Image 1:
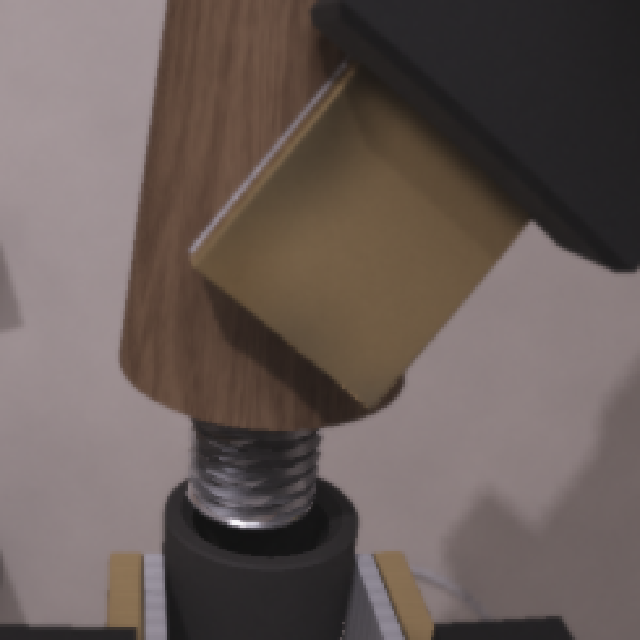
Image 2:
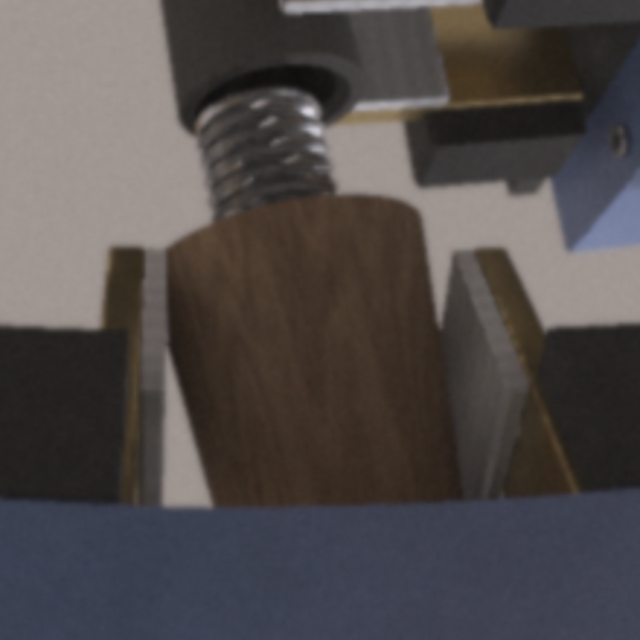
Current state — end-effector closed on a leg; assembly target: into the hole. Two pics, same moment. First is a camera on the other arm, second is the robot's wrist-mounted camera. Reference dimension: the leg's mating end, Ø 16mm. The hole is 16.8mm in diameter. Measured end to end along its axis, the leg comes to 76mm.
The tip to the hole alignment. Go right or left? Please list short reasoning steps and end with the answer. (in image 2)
Tip at (255, 116), hole at (273, 105)
Gap along the axis ≈ 0.6 mm
Pushed straight in, it lands at (255, 112)
Its miss has a component of 19.1 px left
Scale that way ≈ 8.11 px/mm
Offset = 19.1 / 8.11 = 2.4 mm
Final answer: Right
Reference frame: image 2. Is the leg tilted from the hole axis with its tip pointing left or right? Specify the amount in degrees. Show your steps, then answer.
Tip at (255, 116)
30 mm back along its center line: (306, 346)
If it were straight, that would be at (299, 348)
The difference has a component of 6.8 px right
At about 8.89 px/mm, that's 6.8 / 8.89 = 0.8 mm
Its rear end leans asin(0.8 / 30) = 2° that way, so its tip points left
Final answer: 2° left
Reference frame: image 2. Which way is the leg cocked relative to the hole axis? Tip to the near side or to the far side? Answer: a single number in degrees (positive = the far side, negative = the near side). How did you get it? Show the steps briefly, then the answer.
If it were straight, the leg would be seen about 63° from end-on
It's seen about 63° from end-on
Its rear end leans 63 - 63 = 0°
Final answer: 0
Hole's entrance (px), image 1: (262, 510)
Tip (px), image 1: (250, 496)
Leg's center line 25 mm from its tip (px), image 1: (266, 307)
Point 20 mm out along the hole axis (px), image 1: (274, 359)
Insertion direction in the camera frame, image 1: [-0.02, 0.93, 0.38]
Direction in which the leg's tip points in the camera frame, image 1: [-0.03, 0.92, 0.40]
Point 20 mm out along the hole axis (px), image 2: (303, 255)
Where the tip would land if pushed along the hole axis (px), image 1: (250, 500)
